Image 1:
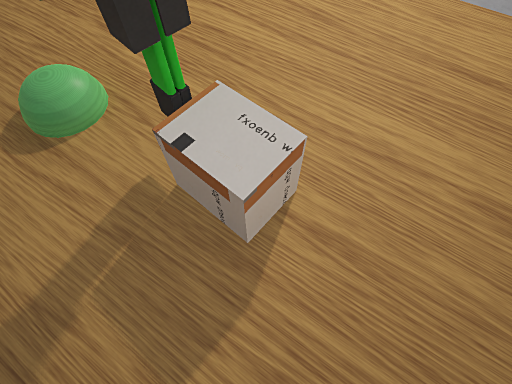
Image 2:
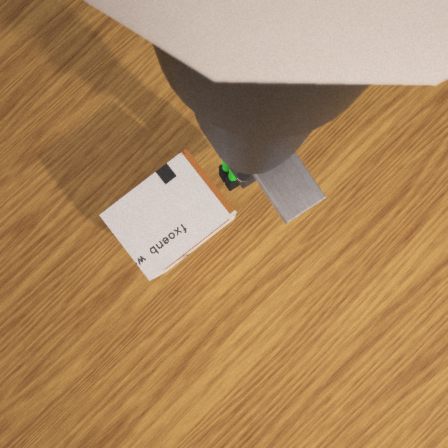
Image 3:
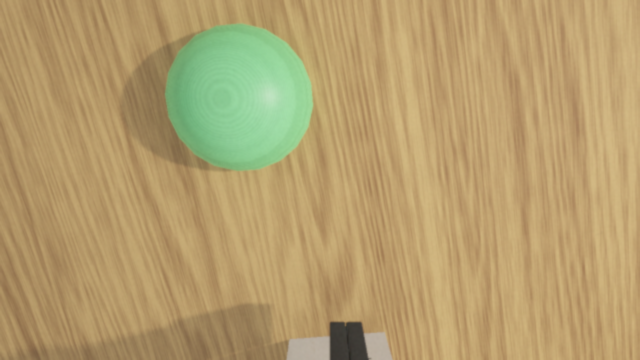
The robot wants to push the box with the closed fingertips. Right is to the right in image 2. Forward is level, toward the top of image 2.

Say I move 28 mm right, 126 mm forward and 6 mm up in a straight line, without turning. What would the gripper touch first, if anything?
Nothing
